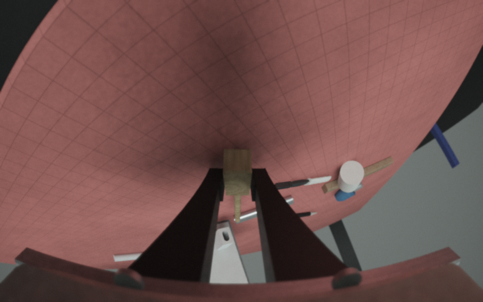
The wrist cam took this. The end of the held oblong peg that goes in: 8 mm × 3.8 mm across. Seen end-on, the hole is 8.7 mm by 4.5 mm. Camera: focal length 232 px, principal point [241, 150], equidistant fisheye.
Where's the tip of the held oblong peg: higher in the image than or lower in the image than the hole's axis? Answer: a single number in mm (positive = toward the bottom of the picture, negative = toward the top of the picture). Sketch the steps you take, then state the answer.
Tip at [237, 217], hole at [225, 235]
Gap along the axis ≈ 20.9 mm
Pushed straight in, it lands at [231, 224]
Its miss has a component of 11.8 px toward the top of the picture
Scale that way ≈ 1.19 px/mm
Offset = 11.8 / 1.19 = 9.9 mm
Final answer: -9.9
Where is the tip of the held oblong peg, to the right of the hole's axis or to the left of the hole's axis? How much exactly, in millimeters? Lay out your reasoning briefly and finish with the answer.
Tip at [237, 217], hole at [225, 235]
Gap along the axis ≈ 20.9 mm
Pushed straight in, it lands at [231, 224]
Its miss has a component of 5.0 px to the right
Scale that way ≈ 1.23 px/mm
Offset = 5.0 / 1.23 = 4.1 mm
Final answer: right, 4.1 mm
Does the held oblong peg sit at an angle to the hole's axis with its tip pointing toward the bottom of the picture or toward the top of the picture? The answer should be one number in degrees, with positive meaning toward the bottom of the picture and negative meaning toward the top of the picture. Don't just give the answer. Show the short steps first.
Tip at [237, 217]
50 mm back along its center line: [237, 192]
If it were straight, that would be at [260, 190]
The difference has a component of 3.1 px toward the bottom of the picture
At about 1.71 px/mm, that's 3.1 / 1.71 = 1.8 mm
Its rear end leans asin(1.8 / 50) = 2° that way, so its tip points toward the top of the picture
Final answer: -2
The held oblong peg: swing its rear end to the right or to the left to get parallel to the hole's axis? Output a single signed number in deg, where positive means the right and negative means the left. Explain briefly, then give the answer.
Tip at [237, 217]
50 mm back along its center line: [237, 192]
If it were straight, that would be at [260, 190]
The difference has a component of 22.4 px to the left
At about 1.8 px/mm, that's 22.4 / 1.8 = 12.4 mm
Its rear end leans asin(12.4 / 50) = 14° that way, so its tip points to the right
Final answer: 14
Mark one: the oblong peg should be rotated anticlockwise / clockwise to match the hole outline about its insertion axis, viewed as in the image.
anticlockwise
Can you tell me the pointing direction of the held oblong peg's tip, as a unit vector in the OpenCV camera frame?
[-0.02, 0.52, 0.85]
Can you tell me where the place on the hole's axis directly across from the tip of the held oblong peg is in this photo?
[231, 229]
